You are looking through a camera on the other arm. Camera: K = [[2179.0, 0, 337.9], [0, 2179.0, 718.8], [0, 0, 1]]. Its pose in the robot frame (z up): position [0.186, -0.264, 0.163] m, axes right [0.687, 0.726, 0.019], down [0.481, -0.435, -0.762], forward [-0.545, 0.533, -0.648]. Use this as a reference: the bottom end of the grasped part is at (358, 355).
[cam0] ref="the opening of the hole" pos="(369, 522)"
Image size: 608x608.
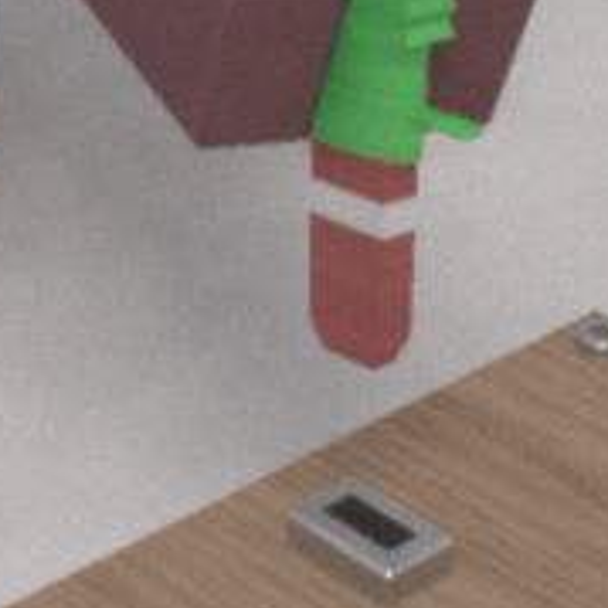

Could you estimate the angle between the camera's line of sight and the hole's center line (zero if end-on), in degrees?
55 degrees
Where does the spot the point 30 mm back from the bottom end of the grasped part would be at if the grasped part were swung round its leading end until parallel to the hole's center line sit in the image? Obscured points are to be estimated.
(368, 25)
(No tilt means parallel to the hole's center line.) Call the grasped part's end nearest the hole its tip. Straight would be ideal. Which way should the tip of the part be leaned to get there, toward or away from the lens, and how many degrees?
Away from the lens, 7°
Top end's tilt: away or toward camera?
away
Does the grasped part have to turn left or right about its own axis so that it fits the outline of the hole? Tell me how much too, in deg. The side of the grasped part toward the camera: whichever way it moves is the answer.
Right, 1 degree
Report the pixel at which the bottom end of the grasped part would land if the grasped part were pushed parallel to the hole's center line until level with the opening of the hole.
(353, 527)
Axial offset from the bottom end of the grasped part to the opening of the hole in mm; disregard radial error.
18.5 mm
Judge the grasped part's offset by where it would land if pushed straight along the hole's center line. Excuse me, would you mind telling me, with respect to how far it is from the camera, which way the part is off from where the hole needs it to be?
Too near the camera
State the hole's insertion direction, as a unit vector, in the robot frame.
[0.00, 0.00, -1.00]
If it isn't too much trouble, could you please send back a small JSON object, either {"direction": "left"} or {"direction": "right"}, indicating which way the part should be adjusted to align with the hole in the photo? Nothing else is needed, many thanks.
{"direction": "right"}
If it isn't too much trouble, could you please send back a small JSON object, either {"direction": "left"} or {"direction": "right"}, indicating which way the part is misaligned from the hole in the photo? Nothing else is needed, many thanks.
{"direction": "left"}
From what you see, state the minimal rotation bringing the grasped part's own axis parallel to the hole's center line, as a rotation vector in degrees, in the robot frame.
[5, 5, 0]
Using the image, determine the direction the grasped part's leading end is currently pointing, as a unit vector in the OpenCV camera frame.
[-0.02, 0.84, 0.55]
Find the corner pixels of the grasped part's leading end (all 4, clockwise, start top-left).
(323, 348), (345, 340), (394, 362), (372, 370)
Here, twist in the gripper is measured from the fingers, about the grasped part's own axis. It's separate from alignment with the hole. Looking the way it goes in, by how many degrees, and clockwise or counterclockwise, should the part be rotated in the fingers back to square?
It should be rotated 13° clockwise back to square.
